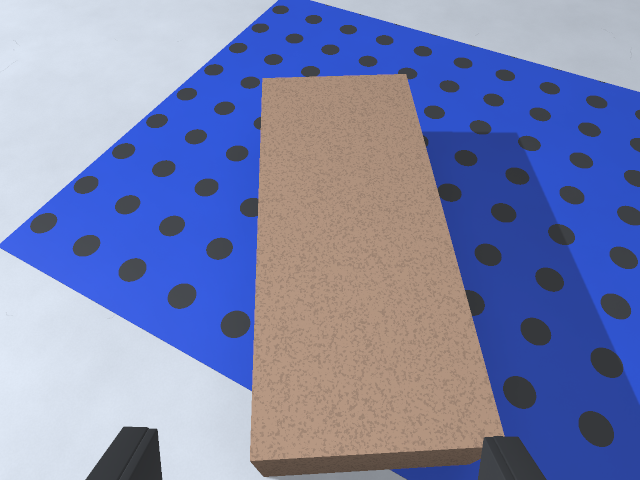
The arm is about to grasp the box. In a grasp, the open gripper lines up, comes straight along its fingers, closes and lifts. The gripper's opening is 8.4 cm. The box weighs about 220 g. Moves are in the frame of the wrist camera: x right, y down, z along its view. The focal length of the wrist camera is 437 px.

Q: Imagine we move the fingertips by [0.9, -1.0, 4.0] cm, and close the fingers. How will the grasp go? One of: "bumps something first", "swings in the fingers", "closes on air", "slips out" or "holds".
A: closes on air
